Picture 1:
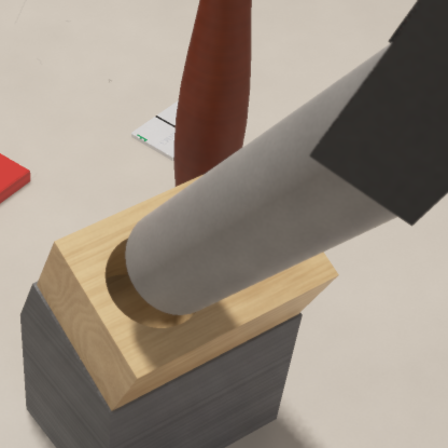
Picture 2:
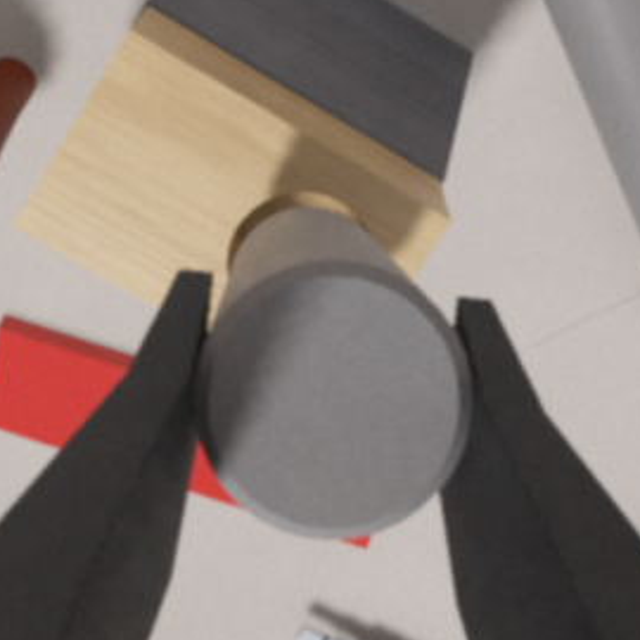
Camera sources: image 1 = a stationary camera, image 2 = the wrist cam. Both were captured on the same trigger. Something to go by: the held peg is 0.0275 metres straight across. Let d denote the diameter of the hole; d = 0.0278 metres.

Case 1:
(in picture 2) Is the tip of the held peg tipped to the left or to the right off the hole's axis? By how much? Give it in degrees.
1 deg left

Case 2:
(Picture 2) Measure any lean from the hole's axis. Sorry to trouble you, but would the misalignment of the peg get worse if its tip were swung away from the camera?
Yes

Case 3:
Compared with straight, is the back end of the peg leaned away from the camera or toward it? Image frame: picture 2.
Toward the camera

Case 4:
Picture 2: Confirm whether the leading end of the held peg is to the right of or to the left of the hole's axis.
Right

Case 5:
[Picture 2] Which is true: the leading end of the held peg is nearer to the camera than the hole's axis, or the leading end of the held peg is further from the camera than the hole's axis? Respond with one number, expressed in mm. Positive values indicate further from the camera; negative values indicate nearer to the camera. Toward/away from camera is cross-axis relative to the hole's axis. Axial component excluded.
-1

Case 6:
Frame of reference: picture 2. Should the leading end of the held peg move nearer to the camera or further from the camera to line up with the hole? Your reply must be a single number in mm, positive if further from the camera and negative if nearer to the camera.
1
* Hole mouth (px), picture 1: [155, 279]
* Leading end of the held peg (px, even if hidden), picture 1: [171, 263]
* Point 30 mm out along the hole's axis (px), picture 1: [189, 227]
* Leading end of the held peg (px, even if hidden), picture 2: [308, 284]
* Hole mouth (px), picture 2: [301, 264]
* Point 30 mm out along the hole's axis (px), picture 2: [298, 323]
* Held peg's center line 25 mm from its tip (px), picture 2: [312, 300]
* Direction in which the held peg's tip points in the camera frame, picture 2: [-0.04, 0.03, 1.00]
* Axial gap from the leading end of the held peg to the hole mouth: 14 mm
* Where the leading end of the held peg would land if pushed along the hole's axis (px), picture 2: [309, 258]
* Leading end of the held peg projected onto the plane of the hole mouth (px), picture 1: [156, 286]

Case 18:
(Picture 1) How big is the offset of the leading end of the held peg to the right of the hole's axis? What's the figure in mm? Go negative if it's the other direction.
0

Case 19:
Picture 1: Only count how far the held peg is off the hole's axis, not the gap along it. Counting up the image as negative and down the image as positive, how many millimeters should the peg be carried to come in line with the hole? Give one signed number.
-2 mm

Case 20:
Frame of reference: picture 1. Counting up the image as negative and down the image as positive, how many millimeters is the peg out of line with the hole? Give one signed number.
+2 mm
